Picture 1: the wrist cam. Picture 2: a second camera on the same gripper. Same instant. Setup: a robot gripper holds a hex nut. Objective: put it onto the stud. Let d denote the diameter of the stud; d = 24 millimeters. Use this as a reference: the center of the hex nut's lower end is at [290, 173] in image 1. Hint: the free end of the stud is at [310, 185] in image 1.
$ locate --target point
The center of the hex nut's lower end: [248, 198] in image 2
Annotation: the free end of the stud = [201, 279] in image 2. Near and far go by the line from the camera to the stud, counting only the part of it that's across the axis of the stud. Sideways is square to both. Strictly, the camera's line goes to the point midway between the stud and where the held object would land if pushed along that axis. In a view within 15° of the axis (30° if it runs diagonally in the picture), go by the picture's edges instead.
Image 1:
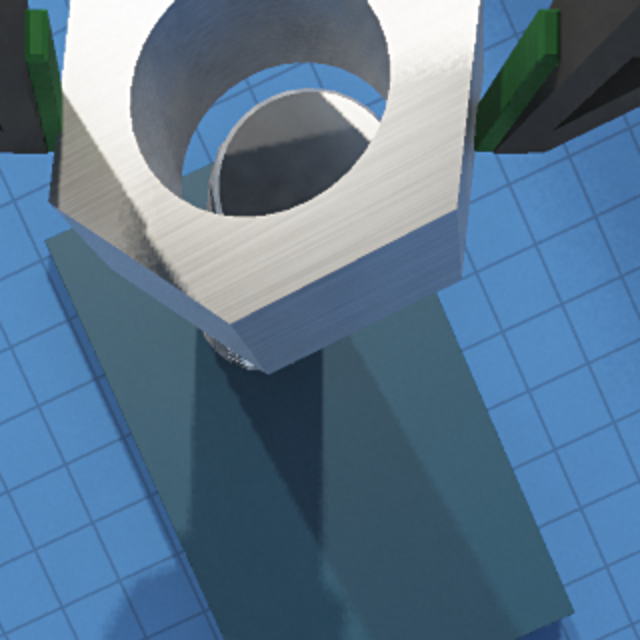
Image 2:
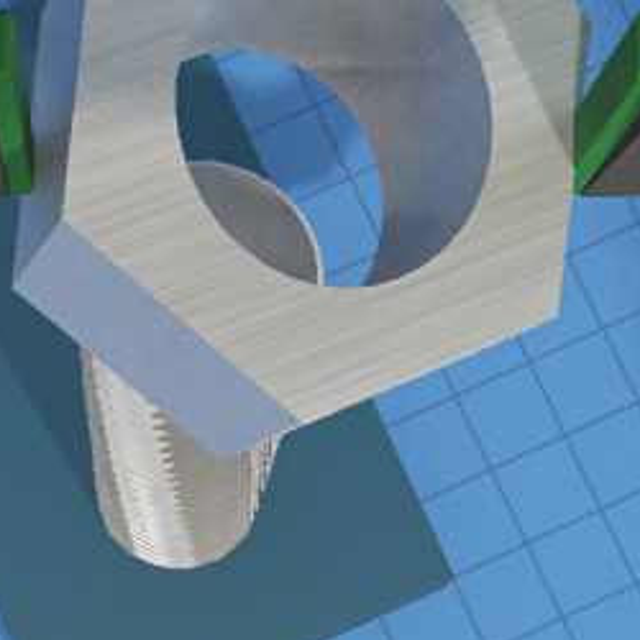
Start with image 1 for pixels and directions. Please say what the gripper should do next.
Swing the hex nut's top 16° to the right, pivoting on its bottom. Shift the hex nut 0.0025 m to the right and 0.0032 m away from the viewer. Then push it straight on.

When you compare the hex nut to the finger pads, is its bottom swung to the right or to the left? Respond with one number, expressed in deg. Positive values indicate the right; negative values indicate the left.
15
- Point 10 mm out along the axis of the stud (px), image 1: [320, 160]
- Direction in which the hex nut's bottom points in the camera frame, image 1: [0.26, 0.06, 0.96]
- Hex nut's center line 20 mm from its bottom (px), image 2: [336, 117]
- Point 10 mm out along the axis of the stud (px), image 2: [205, 235]
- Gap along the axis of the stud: 0.0127 m
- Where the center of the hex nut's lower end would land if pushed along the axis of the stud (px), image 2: [238, 256]
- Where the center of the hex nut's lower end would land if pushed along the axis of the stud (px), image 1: [280, 203]
